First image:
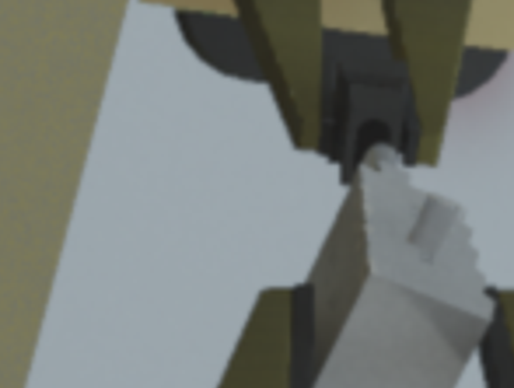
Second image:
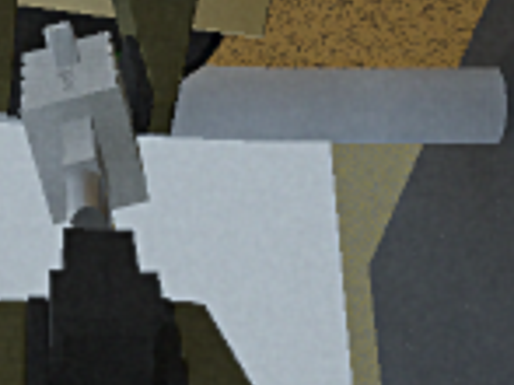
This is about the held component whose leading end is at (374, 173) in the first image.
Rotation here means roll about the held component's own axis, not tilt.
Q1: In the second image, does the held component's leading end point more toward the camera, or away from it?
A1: toward

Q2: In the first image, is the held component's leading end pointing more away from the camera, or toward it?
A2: away

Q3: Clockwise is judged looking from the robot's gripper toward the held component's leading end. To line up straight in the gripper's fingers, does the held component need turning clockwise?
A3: no
